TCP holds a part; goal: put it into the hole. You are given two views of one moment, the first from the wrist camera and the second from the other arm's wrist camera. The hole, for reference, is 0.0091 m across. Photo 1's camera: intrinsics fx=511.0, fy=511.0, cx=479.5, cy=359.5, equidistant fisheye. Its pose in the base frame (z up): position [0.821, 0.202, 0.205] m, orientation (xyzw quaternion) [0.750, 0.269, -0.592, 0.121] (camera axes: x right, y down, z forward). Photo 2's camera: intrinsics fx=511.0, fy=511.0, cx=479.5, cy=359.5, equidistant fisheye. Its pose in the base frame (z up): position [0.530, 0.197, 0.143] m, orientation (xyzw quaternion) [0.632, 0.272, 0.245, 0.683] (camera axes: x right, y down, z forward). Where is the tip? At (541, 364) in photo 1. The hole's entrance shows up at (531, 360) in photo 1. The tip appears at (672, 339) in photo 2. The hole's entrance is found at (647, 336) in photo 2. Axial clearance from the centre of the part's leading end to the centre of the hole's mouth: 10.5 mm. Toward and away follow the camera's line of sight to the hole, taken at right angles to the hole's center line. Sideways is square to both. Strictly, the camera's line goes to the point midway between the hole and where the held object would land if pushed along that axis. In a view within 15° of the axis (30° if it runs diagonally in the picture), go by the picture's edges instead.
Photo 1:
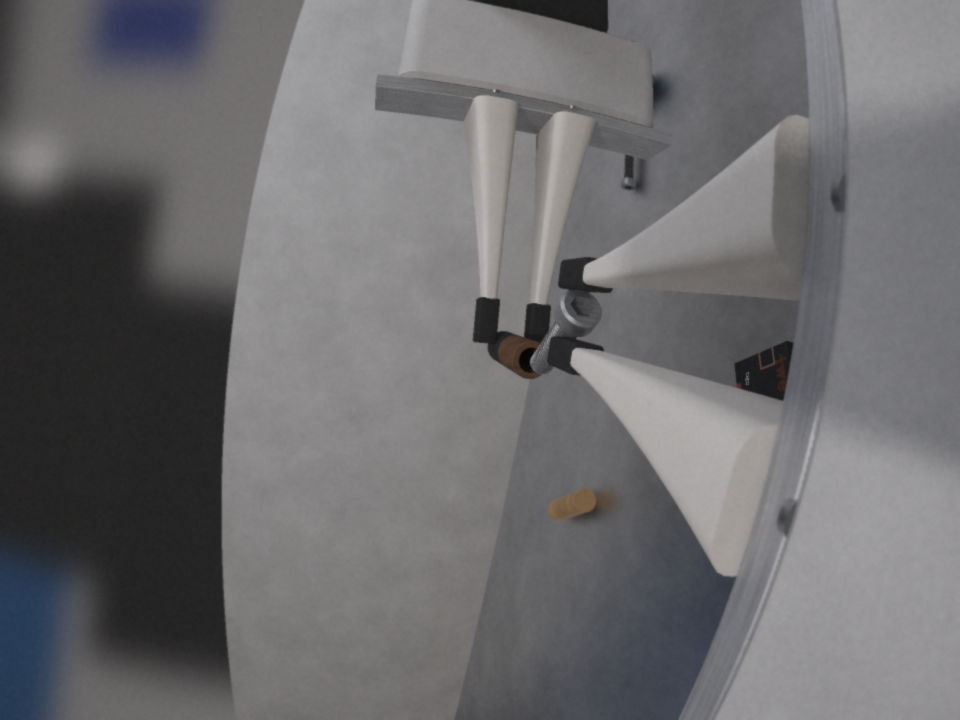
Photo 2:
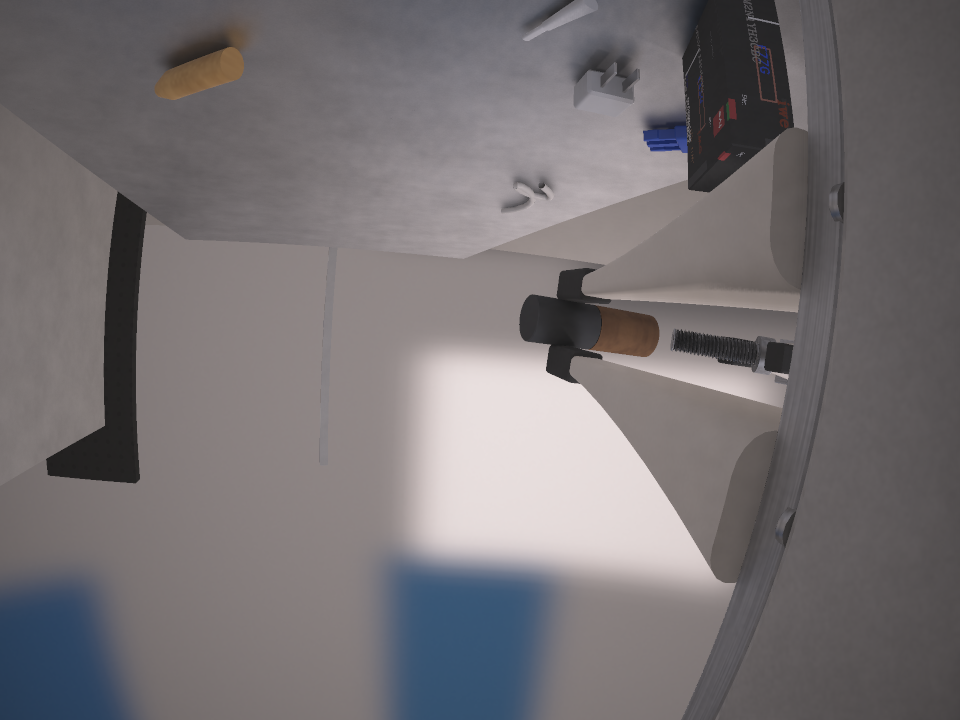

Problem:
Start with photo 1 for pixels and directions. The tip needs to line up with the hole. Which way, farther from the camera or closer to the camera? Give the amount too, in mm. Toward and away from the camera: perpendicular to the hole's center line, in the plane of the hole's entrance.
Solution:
0 mm
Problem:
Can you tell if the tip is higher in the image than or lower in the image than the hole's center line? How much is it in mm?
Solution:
0 mm
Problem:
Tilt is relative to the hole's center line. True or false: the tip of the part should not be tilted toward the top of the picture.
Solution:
False
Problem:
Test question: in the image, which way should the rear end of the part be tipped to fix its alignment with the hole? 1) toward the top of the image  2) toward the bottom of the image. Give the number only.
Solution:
2
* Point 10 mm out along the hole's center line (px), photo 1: (539, 364)
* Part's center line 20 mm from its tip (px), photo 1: (562, 334)
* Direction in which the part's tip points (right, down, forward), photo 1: [-0.22, 0.45, 0.87]
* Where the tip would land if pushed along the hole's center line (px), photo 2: (647, 335)
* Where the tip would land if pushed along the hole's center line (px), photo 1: (531, 359)
